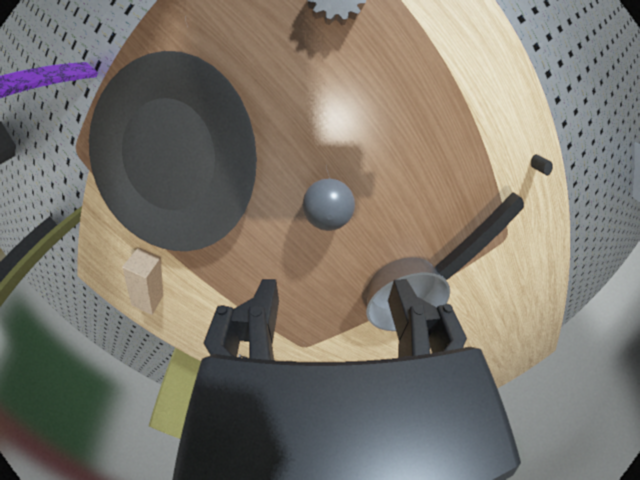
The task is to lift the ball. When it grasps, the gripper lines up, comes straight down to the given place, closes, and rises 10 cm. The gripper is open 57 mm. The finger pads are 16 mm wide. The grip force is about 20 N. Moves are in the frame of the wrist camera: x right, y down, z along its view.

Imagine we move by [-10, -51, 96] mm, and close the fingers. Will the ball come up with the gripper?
No

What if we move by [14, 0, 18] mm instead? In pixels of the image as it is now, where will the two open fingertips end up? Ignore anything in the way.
[308, 284] and [404, 283]

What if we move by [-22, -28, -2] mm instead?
[234, 235] and [349, 236]
